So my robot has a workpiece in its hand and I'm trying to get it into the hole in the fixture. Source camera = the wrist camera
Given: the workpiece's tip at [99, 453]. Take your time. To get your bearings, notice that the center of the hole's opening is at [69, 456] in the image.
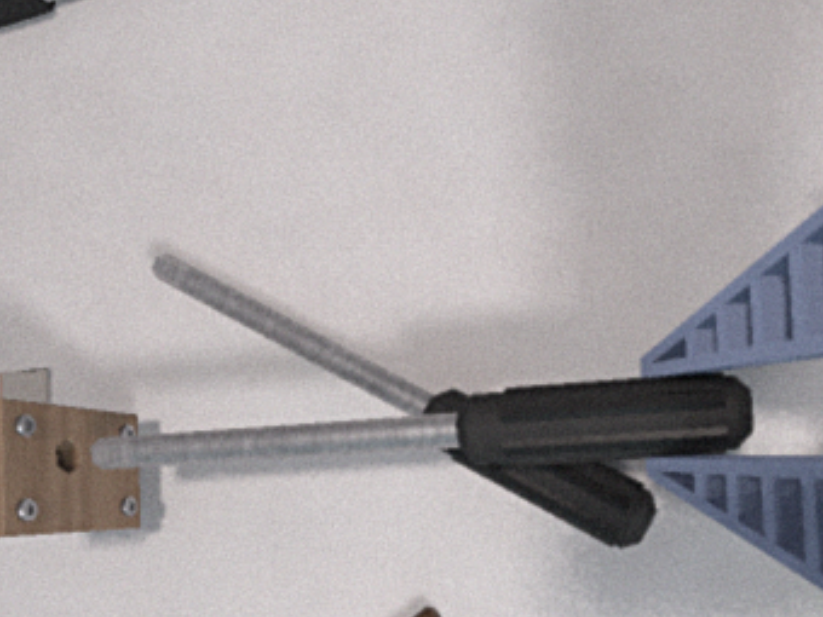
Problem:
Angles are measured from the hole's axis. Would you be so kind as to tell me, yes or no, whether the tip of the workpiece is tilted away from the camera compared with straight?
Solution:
No
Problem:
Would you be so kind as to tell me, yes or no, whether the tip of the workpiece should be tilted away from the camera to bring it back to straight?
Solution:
Yes
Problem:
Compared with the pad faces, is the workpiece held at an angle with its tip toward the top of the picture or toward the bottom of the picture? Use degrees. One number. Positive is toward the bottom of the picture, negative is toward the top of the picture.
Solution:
0
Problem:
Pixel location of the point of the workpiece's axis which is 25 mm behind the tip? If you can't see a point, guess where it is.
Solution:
[201, 447]
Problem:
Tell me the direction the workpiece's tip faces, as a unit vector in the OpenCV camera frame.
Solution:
[-0.98, 0.06, 0.18]
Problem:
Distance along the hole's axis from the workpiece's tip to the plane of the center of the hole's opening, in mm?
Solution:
9.2 mm
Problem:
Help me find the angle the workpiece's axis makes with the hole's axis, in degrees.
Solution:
2°
